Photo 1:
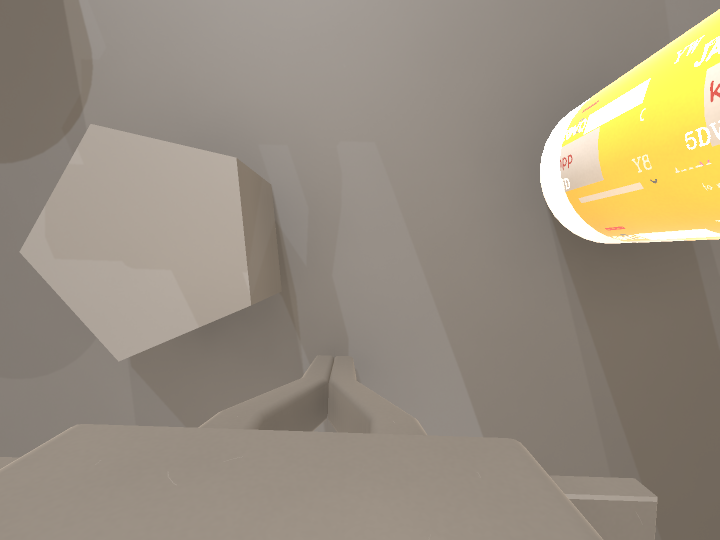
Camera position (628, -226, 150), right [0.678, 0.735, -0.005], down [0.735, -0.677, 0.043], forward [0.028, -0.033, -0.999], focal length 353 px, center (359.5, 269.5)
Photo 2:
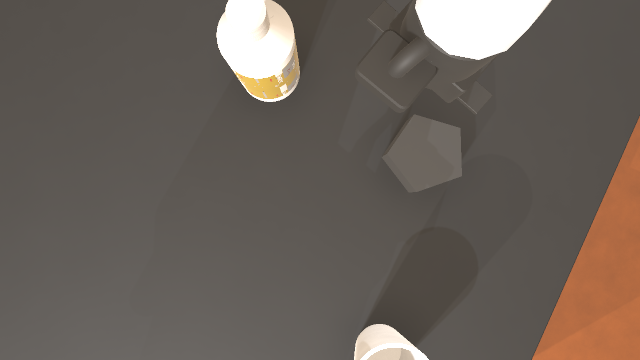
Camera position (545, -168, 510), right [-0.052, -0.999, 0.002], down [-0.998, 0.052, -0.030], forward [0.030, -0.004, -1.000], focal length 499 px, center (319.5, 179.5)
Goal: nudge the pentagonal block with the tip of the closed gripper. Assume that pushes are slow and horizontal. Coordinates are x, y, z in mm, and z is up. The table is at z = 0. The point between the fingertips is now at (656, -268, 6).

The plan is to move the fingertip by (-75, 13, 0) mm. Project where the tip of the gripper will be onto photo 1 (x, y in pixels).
(231, 218)

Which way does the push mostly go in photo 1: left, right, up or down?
up

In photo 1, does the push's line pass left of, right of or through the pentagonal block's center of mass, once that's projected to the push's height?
Right of it

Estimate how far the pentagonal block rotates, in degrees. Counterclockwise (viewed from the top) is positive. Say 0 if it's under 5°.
33
